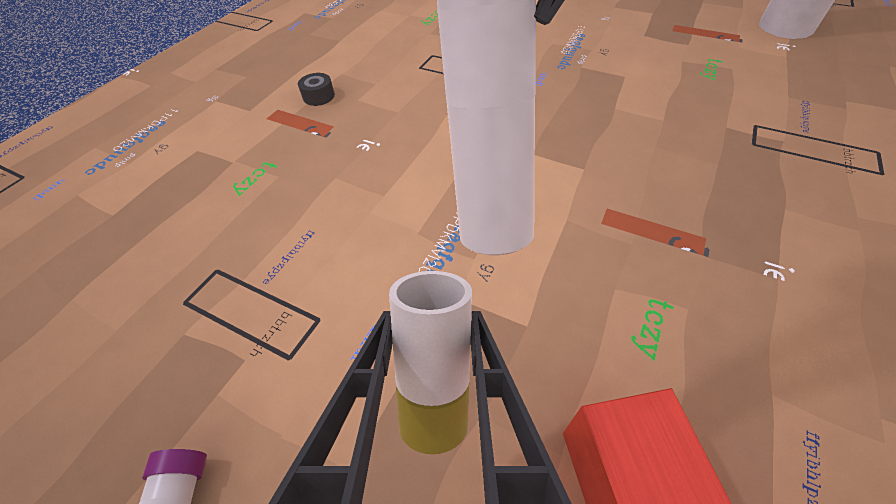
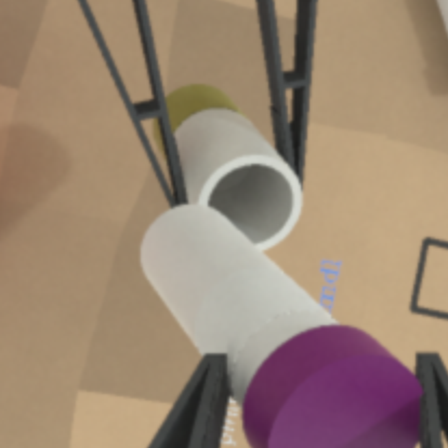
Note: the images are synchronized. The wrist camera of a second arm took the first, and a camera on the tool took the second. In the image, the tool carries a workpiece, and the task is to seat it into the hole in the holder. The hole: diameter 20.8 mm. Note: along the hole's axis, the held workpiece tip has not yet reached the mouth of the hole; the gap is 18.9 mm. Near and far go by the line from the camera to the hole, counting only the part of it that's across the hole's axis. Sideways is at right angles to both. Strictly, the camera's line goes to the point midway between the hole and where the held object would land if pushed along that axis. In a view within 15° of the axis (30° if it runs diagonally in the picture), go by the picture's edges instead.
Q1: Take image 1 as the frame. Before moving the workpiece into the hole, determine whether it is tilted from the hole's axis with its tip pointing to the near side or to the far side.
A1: Far side
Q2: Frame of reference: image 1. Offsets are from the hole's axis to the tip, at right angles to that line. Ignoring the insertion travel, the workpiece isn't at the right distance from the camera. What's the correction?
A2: Move it farther from the camera.
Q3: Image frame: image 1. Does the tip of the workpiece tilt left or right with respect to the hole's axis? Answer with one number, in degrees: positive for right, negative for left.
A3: 6
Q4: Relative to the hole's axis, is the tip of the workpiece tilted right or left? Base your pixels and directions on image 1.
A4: Right
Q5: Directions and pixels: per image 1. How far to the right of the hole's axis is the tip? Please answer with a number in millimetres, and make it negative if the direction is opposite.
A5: 18.8
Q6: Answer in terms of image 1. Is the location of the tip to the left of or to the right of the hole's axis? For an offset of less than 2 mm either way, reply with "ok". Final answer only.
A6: Right
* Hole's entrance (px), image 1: [430, 290]
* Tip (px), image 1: [496, 238]
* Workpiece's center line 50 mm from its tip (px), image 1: [487, 34]
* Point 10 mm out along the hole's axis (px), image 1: [430, 261]
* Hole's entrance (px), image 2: [251, 205]
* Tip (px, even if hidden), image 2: [187, 248]
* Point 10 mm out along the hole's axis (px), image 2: [263, 223]
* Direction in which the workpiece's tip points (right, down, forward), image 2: [-0.44, -0.34, 0.83]
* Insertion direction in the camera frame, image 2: [-0.36, -0.44, 0.82]
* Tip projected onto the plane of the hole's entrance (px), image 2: [169, 211]
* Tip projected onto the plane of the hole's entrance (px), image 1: [493, 296]
